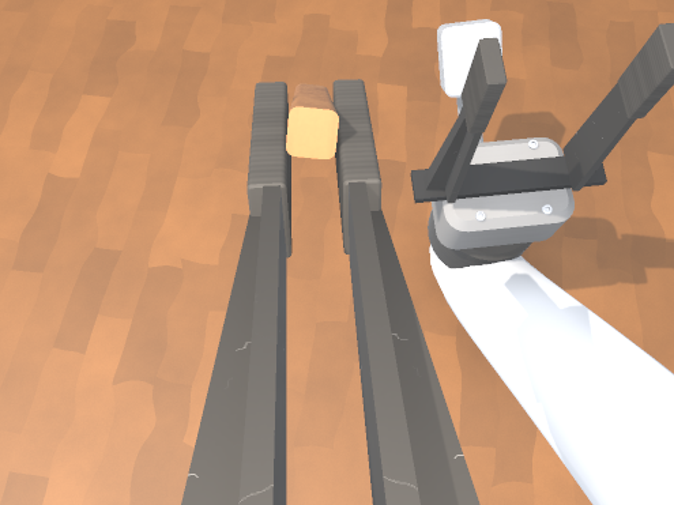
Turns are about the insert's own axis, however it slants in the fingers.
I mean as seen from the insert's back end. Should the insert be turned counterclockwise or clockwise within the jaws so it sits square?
counterclockwise
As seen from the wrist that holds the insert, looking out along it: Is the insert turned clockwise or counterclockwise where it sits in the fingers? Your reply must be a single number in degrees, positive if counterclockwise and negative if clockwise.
-8
